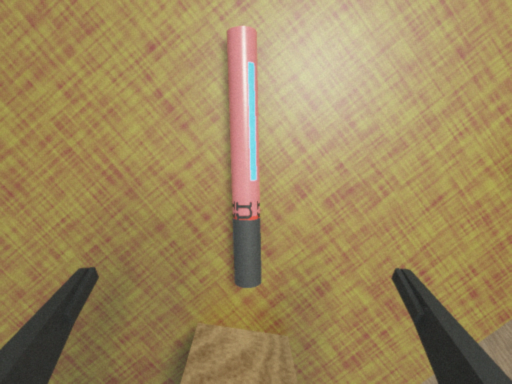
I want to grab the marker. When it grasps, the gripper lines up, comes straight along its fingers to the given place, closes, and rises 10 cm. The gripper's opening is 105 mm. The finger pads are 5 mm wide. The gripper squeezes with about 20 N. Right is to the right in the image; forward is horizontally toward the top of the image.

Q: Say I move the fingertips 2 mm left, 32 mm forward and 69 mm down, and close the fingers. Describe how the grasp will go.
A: It's held firmly, and lifts cleanly.
